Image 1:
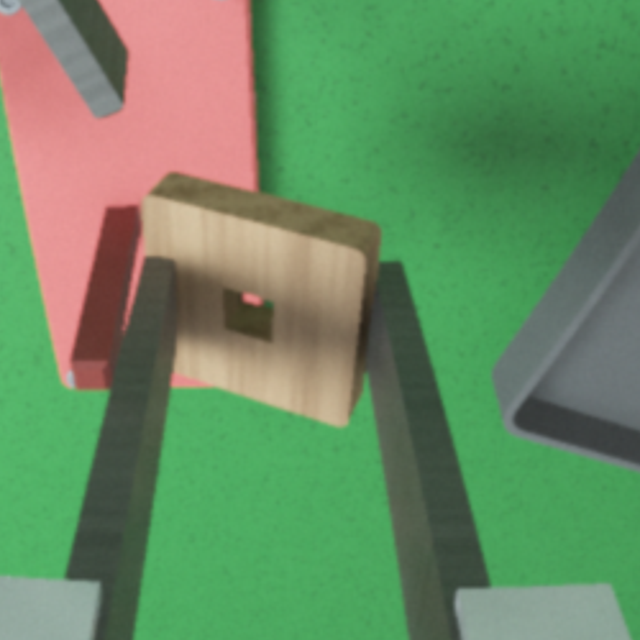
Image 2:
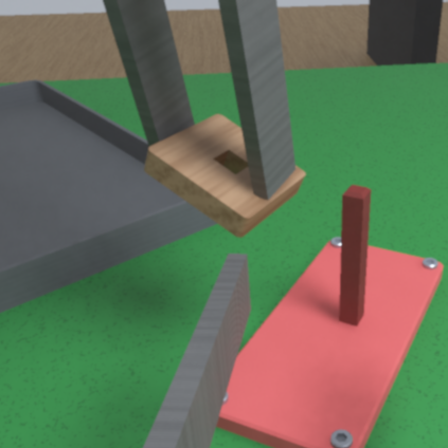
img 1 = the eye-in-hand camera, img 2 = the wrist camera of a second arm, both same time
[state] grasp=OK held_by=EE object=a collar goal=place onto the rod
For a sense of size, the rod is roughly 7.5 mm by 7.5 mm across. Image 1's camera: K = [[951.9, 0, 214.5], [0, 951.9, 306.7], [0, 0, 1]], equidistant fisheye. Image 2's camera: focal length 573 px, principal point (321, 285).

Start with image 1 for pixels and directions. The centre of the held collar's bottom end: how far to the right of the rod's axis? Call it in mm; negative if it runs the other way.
28.6
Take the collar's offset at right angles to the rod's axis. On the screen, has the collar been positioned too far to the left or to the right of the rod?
It has been positioned too far to the right.
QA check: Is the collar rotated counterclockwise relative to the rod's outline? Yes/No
No
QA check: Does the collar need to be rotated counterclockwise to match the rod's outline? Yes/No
Yes
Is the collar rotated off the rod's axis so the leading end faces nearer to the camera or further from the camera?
Nearer
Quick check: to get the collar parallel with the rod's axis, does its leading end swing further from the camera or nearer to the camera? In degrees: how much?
Further, 5°
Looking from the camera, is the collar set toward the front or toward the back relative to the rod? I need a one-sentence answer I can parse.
It is set toward the front.
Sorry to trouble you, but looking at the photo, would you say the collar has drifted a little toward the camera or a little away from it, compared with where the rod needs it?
toward
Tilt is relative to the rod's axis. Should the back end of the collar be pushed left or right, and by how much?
Right, 24°
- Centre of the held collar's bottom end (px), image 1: (268, 286)
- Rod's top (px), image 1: (91, 380)
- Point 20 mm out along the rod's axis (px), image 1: (75, 458)
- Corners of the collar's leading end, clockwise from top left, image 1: (165, 167), (383, 222), (362, 397), (174, 338)
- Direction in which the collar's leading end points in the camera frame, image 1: [0.44, -0.58, 0.69]
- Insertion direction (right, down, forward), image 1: [0.03, -0.62, 0.79]
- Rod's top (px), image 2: (356, 189)
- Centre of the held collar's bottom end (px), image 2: (225, 182)
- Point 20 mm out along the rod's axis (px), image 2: (359, 130)
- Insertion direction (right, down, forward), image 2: [0.00, 0.81, 0.59]
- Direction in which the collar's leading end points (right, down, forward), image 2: [-0.38, 0.65, 0.66]
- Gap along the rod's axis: 7.7 mm
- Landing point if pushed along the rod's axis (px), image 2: (227, 204)
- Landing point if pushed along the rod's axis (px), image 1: (267, 258)
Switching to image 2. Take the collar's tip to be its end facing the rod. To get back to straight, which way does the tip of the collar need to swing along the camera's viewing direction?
Toward the camera
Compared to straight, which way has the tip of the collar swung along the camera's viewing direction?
Away from the camera
